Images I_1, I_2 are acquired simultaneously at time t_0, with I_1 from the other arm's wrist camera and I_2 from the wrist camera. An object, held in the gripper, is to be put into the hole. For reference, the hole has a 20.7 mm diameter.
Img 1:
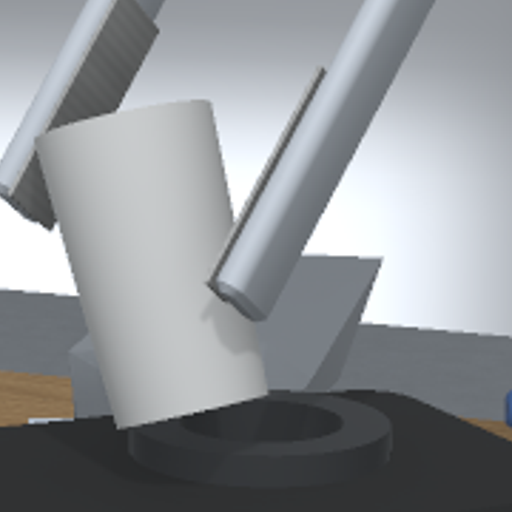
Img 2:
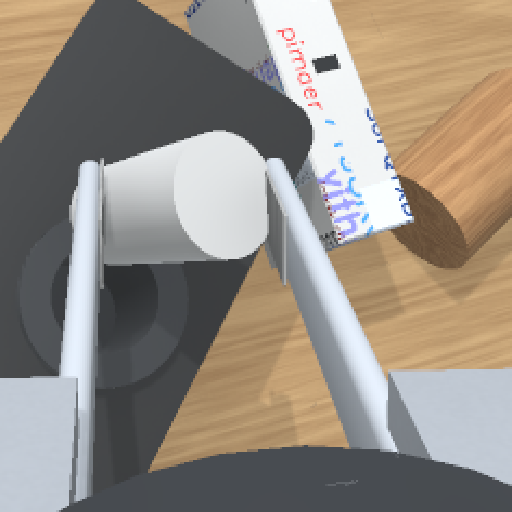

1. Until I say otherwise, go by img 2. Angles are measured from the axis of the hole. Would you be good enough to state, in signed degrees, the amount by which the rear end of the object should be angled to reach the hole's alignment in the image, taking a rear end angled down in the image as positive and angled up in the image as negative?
-3°
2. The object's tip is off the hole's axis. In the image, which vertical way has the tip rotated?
Up
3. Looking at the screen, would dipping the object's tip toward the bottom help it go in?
Yes
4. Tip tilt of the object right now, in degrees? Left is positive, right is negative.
+19°
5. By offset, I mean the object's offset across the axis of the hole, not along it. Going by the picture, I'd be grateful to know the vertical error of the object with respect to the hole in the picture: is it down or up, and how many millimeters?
Up, 14.5 mm
